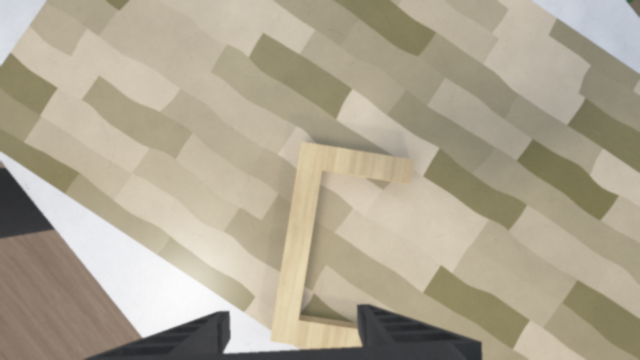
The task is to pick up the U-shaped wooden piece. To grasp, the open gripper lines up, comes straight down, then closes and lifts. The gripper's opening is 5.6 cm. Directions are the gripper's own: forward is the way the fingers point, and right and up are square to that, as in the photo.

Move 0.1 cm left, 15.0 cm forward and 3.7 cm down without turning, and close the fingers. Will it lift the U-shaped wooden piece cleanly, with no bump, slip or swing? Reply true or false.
true
